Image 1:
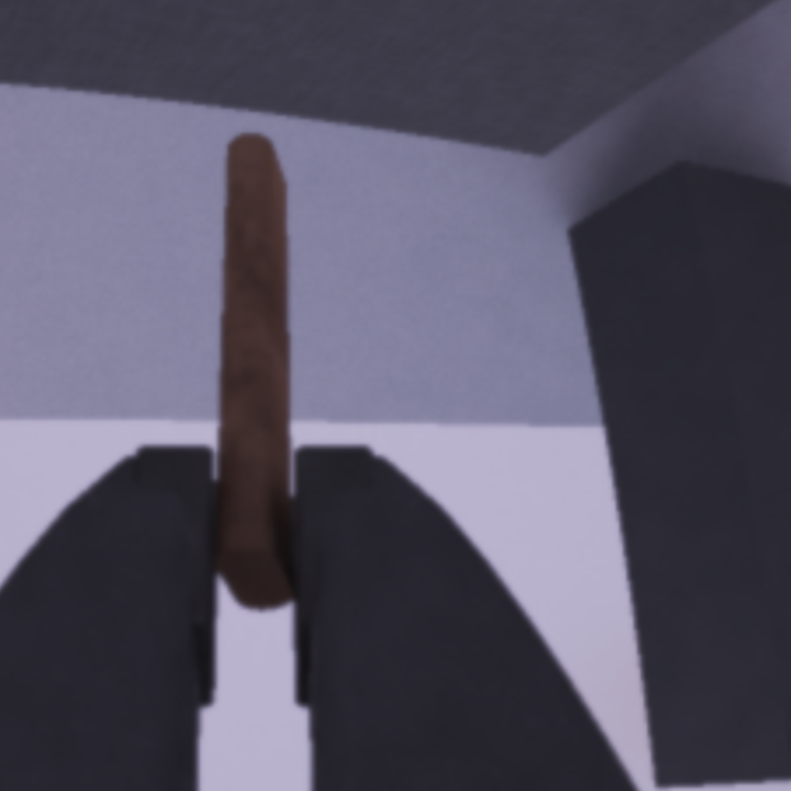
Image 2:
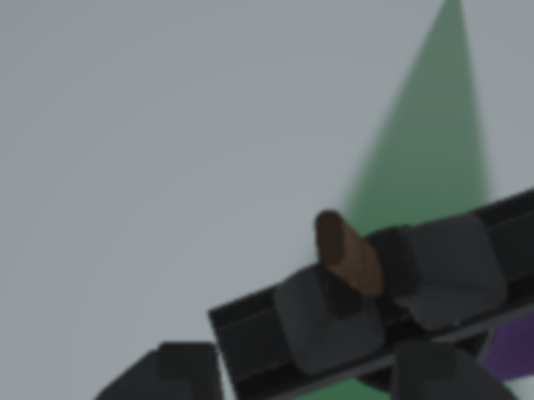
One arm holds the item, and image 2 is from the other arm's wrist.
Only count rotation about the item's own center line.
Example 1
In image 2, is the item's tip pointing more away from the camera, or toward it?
Toward
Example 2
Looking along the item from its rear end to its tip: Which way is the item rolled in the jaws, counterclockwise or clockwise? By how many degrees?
15 degrees counterclockwise
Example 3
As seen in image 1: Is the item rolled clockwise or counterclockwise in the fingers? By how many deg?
15 degrees counterclockwise
